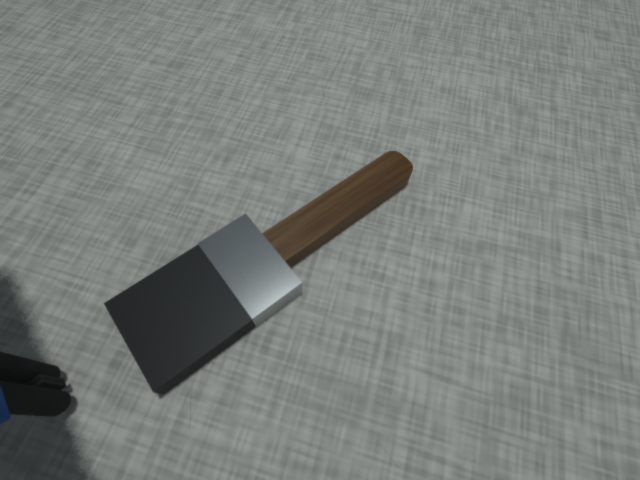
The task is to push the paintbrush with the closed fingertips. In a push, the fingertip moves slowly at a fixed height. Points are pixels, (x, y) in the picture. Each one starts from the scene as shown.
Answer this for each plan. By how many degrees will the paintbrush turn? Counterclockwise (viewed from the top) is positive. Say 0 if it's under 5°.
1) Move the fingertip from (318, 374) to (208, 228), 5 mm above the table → -38
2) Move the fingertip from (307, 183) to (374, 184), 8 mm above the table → -11
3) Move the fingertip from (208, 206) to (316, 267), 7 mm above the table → -31
